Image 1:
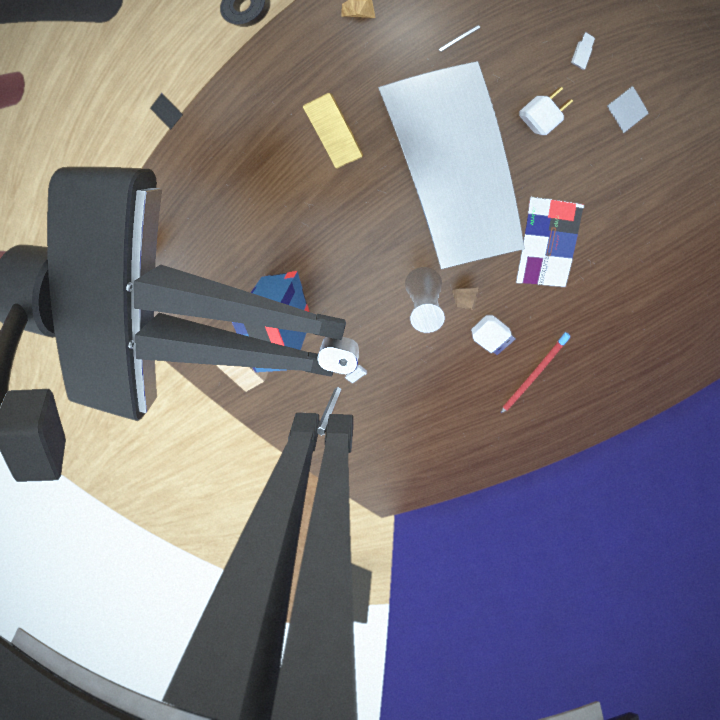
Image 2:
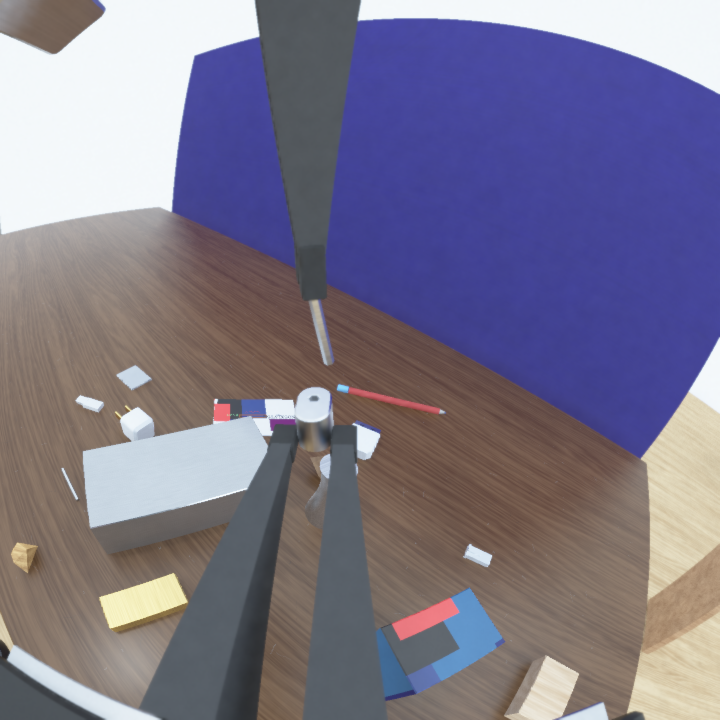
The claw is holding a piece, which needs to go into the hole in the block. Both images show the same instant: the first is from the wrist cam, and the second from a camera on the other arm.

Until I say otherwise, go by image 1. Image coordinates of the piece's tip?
(338, 390)
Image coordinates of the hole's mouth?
(343, 363)
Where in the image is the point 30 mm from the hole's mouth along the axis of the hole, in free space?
(337, 396)
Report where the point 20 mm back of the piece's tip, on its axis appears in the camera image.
(330, 409)
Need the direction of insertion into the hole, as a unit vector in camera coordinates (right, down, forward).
[0.04, -0.47, 0.88]
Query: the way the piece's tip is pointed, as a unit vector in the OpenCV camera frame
[0.11, -0.32, 0.94]
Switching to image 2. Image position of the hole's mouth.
(314, 397)
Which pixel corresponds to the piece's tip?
(329, 362)
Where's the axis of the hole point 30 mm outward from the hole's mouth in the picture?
(308, 326)
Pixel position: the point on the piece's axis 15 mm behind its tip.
(320, 327)
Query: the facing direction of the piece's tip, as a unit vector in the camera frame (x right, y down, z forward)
[0.14, 0.78, 0.61]
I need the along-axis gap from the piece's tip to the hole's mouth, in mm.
16
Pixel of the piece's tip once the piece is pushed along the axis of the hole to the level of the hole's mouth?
(331, 397)
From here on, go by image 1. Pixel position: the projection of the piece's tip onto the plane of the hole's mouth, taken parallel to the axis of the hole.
(340, 374)
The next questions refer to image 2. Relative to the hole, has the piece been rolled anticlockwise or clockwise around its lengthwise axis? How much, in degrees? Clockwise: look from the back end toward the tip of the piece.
Unclear from this view: probably between 9.0° anticlockwise and 40.0° anticlockwise. I'd look again from closer, or from another side.
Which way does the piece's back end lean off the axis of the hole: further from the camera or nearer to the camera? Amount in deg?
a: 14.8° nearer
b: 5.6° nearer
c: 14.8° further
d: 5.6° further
b
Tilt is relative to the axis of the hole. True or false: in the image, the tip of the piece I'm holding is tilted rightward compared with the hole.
True
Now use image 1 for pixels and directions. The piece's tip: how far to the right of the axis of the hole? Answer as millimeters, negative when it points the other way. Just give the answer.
0
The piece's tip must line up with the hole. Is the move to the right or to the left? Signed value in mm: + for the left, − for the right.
0
